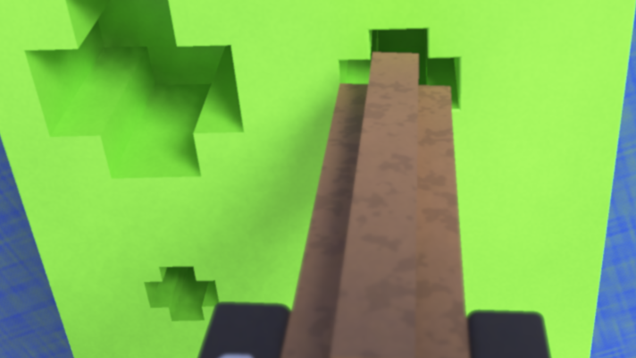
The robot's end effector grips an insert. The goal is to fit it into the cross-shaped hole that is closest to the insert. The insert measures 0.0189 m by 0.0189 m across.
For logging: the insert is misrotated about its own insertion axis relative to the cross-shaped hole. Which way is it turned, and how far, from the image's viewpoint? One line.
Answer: clockwise 3 degrees
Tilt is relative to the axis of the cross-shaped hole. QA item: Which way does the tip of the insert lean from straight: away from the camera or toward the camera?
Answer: The tip leans 6° away from the camera.
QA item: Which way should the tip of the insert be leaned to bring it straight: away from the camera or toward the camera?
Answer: The tip should be leaned 6° toward the camera.
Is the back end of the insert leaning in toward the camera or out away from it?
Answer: toward
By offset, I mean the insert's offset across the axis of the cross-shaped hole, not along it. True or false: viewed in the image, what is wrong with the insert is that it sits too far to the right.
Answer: False
